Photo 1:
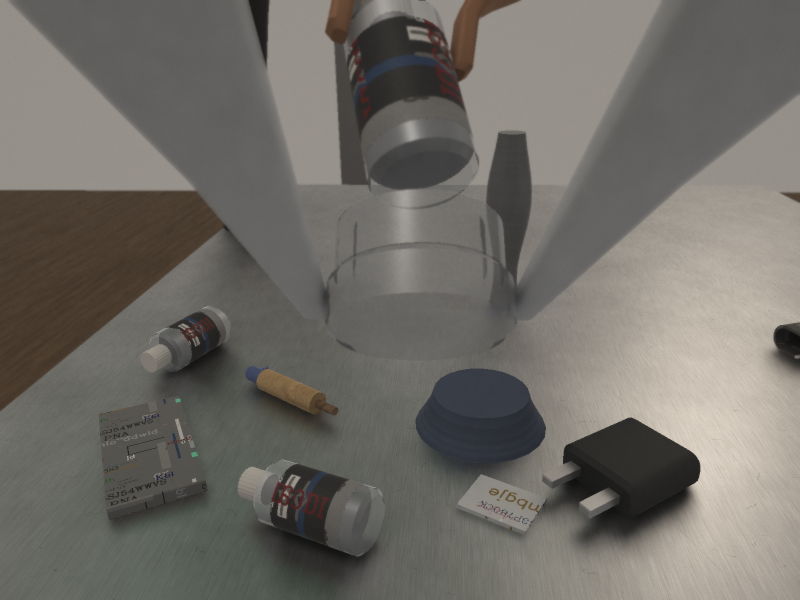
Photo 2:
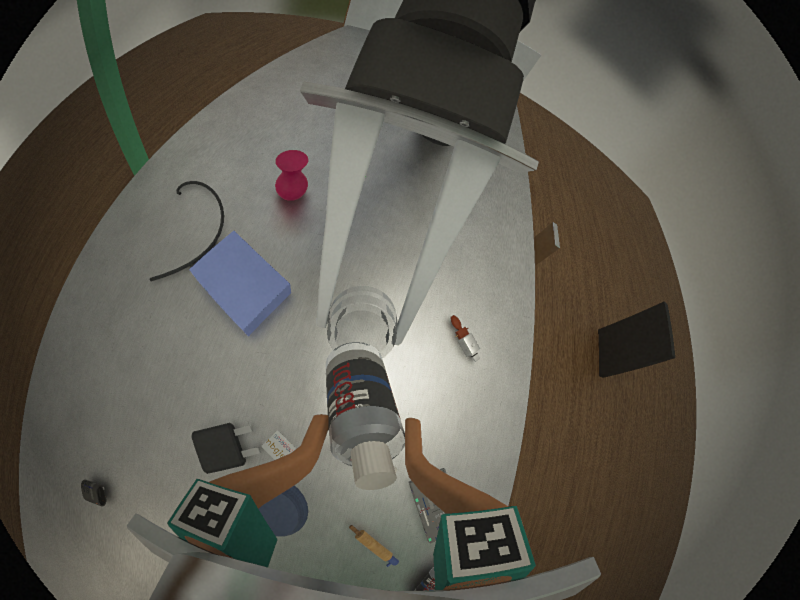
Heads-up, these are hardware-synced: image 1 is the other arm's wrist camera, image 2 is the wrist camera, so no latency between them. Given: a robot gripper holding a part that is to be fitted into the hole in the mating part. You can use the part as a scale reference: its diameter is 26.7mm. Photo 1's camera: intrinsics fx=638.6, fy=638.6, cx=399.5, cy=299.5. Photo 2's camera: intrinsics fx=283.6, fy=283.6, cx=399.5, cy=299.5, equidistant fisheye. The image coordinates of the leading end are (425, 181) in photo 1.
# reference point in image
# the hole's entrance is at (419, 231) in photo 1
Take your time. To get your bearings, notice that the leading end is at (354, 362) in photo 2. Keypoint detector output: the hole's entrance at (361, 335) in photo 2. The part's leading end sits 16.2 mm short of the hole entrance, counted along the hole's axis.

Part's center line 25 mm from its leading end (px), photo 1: (407, 100)
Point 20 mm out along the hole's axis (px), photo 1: (418, 152)
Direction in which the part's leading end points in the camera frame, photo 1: [0.16, 0.89, -0.42]
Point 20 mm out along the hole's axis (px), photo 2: (360, 356)
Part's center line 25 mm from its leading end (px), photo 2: (360, 401)
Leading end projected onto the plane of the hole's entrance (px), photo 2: (355, 345)
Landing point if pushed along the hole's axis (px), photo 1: (426, 244)

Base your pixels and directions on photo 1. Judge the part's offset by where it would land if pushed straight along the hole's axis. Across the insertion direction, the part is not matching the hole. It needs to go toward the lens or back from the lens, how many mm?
Toward the lens, 6.4 mm.

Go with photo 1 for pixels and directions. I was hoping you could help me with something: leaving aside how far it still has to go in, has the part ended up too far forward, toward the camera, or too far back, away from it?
back

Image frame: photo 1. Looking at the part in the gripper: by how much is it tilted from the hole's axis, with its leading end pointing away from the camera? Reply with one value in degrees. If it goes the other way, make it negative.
-4

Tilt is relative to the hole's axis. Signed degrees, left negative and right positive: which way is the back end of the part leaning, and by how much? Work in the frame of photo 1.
-10°

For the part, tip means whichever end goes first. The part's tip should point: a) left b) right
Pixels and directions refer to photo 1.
a

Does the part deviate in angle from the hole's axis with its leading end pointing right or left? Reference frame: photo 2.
Left
